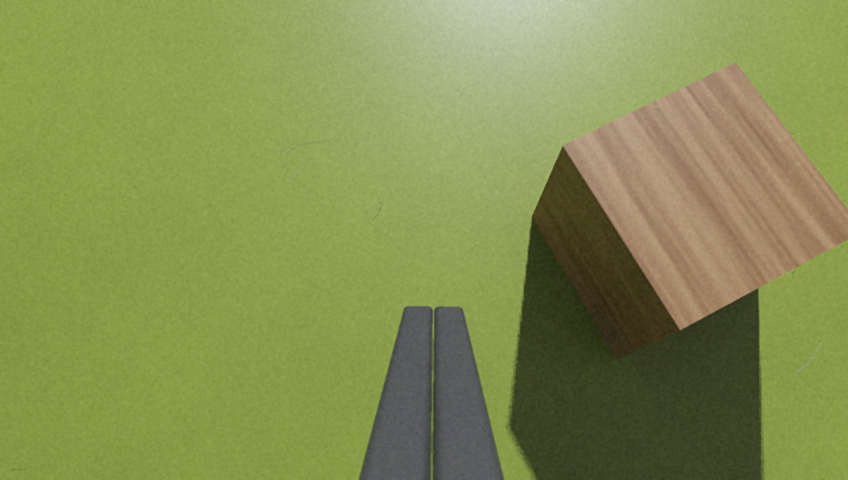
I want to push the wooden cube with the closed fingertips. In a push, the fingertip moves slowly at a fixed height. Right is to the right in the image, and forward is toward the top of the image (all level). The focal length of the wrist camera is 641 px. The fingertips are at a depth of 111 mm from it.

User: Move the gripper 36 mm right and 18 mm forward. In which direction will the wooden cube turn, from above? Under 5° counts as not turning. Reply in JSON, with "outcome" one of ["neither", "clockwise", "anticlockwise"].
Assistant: {"outcome": "neither"}

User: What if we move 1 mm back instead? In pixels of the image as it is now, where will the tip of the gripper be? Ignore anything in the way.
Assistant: (433, 345)

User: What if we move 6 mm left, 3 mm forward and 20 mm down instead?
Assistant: (405, 340)

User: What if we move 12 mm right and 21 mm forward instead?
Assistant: (498, 226)
